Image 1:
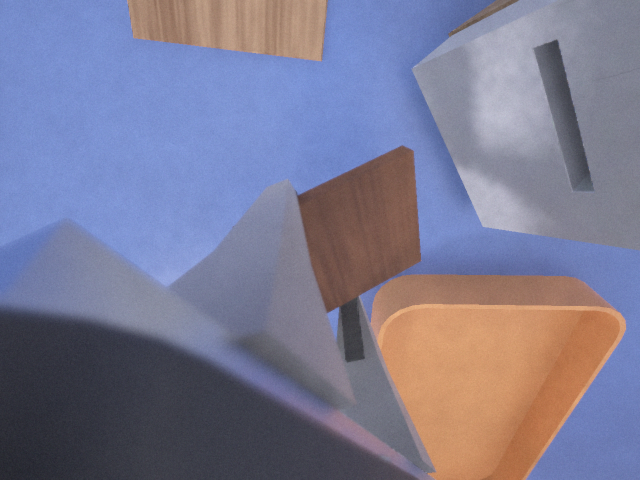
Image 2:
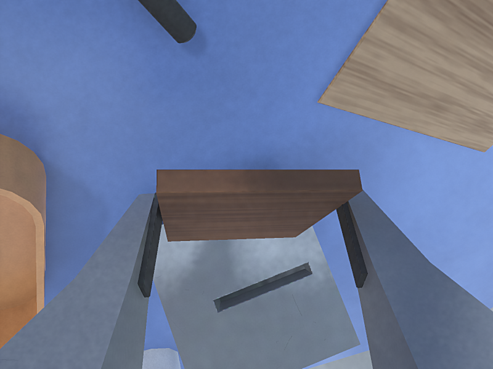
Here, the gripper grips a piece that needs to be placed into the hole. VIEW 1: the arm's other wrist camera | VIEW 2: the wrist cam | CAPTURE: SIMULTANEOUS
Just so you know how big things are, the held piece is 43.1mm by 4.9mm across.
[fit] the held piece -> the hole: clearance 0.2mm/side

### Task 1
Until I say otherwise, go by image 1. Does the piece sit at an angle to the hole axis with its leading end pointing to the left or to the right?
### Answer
Right

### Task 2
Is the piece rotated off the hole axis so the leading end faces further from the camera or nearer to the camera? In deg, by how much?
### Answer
1° further

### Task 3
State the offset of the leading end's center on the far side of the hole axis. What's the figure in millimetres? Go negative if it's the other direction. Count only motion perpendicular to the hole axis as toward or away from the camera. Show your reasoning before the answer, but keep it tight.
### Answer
Leading end at (413, 209), hole at (565, 126)
Gap along the axis ≈ 34.7 mm
Pushed straight in, it lands at (480, 144)
Its miss has a component of 65.5 px further from the camera
Scale that way ≈ 2.9 px/mm
Offset = 65.5 / 2.9 = 22.6 mm
So: 22.6

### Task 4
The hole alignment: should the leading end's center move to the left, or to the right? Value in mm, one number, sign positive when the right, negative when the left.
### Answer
13.8

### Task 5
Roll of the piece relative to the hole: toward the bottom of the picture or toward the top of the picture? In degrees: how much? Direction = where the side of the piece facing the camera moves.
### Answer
19° down

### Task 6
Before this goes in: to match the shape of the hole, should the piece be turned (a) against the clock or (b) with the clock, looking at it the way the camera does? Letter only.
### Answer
a
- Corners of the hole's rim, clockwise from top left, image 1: (532, 48), (556, 39), (593, 192), (572, 191)
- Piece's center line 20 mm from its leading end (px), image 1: (359, 238)
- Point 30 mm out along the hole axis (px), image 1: (497, 198)
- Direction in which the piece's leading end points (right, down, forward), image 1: [0.88, -0.45, 0.16]
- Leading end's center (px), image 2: (233, 232)
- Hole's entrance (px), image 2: (263, 287)
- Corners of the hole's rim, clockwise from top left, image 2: (213, 300), (308, 262), (312, 274), (217, 312)
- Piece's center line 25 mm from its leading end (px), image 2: (244, 213)
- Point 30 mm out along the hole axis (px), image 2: (267, 301)
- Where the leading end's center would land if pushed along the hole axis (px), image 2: (235, 231)
